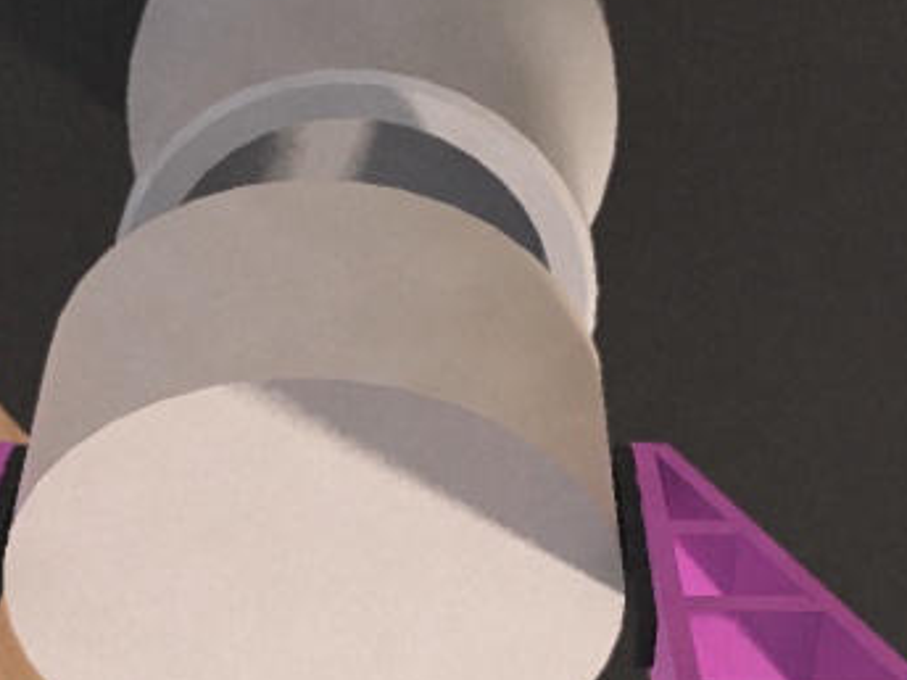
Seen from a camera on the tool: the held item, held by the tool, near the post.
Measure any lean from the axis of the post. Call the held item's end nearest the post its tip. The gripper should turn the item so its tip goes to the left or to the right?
So the tip goes to the right.

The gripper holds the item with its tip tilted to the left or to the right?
The tip is tilted to the left.

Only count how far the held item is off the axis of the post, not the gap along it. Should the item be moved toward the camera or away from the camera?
toward the camera

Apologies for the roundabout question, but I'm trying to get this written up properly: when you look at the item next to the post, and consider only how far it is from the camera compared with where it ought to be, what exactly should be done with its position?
Move it closer to the camera

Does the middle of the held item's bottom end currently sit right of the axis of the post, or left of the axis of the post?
left

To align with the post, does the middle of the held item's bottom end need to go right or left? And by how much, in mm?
right, 1.6 mm

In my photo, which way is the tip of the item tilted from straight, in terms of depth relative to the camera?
Toward the camera

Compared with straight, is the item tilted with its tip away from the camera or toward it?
It's tilted with its tip toward the camera.

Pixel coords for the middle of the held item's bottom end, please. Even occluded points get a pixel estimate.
[326, 407]

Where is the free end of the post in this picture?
[354, 306]

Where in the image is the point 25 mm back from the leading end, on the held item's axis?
[317, 600]

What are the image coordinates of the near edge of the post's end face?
[379, 85]

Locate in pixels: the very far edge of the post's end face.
[333, 496]

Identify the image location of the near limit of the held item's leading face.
[352, 179]

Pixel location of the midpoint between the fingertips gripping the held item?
[324, 465]

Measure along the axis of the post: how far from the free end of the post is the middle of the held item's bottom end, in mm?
12.1 mm

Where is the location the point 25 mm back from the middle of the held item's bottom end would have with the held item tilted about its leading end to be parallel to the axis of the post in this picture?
[308, 561]

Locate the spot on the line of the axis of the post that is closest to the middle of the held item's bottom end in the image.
[348, 367]

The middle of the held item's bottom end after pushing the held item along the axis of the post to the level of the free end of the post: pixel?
[333, 345]
